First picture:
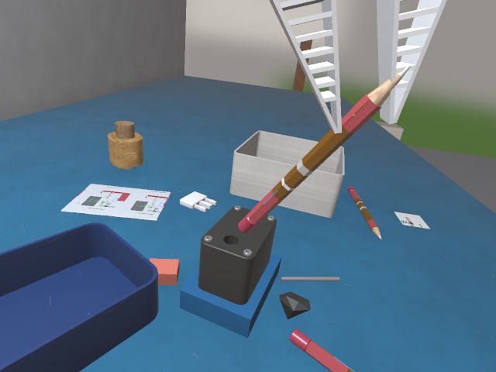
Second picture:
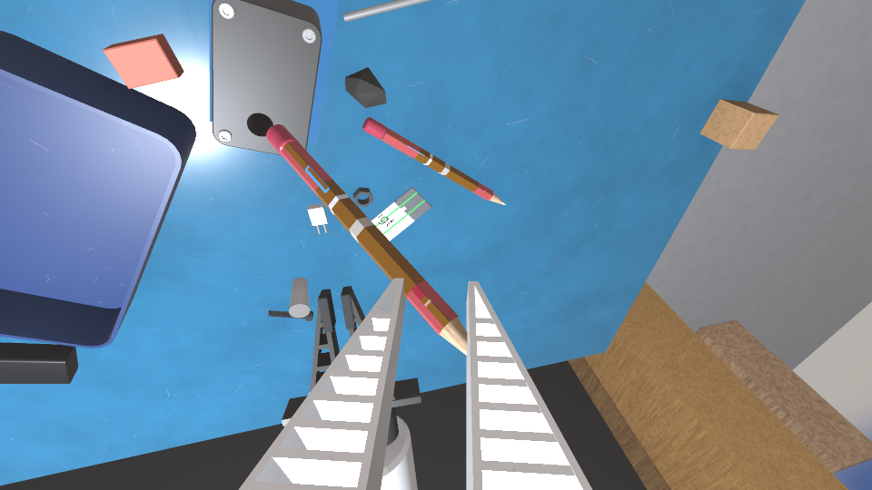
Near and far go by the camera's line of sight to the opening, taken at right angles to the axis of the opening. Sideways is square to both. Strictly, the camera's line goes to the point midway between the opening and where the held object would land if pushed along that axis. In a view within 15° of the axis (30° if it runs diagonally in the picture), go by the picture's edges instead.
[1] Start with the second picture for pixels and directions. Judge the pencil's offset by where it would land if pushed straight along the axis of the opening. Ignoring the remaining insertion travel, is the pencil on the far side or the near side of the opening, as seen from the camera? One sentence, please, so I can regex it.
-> It is on the near side.
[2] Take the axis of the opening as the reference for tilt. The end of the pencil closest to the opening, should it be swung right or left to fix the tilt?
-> It should be swung right.
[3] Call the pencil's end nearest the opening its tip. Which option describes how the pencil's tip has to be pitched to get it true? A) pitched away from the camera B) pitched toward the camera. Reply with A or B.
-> A
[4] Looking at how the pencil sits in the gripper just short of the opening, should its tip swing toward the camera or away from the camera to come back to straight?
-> Its tip should swing 4° away from the camera.
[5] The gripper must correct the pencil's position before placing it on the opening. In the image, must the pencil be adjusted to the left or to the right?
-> To the left
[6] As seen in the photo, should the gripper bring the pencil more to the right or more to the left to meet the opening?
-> It should bring it more to the left.
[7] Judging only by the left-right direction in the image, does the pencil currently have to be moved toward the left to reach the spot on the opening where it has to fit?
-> Yes
